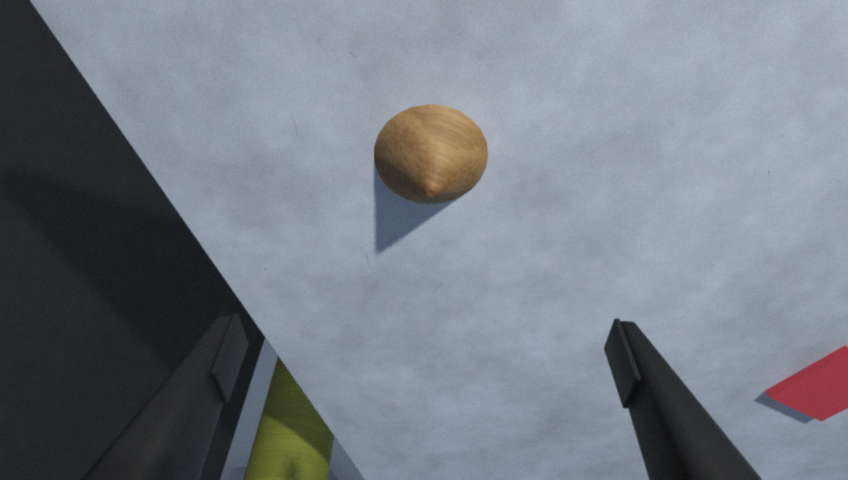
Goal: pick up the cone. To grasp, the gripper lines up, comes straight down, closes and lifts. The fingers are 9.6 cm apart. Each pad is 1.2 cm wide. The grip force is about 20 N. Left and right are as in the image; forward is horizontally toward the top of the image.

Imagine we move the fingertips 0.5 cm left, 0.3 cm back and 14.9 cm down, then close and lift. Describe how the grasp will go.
The fingers miss it, and close on air.
